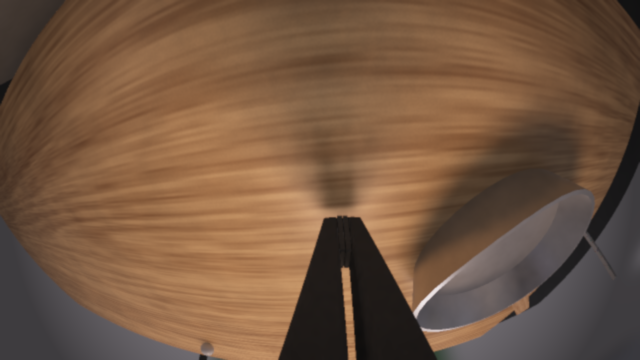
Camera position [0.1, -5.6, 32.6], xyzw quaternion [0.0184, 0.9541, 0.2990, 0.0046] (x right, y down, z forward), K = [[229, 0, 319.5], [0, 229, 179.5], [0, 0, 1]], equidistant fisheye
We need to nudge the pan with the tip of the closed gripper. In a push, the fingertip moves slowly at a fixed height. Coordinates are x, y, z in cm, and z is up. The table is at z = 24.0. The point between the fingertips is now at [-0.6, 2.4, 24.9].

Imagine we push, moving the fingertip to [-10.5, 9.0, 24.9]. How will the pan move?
It slides, and turns counterclockwise by about 20° (seen from above).
